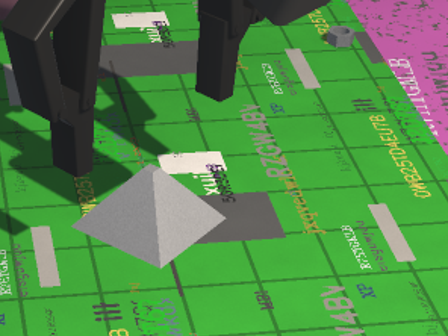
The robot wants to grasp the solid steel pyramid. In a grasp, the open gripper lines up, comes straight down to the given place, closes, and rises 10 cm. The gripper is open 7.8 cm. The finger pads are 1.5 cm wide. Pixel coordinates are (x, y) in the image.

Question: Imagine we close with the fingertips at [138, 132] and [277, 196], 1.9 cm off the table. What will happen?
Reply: The fingers miss it, and close on air.
